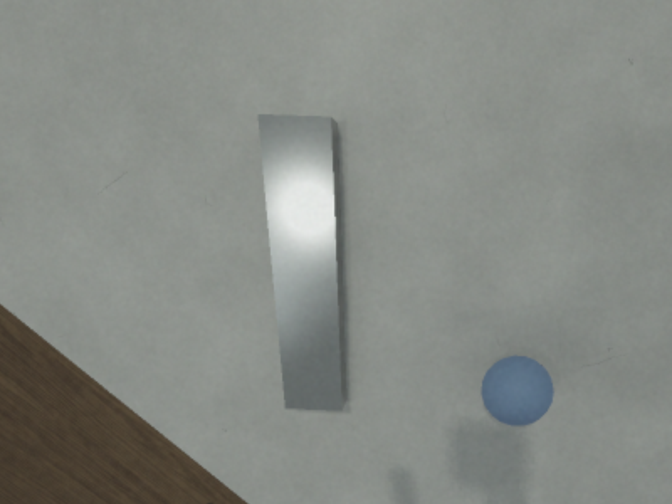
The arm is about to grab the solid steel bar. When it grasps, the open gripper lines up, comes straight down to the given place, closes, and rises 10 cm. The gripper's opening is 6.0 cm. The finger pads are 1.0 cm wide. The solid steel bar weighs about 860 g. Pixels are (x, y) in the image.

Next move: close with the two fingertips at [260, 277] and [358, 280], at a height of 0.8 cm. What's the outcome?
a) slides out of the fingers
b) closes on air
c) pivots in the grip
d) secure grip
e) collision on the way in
d
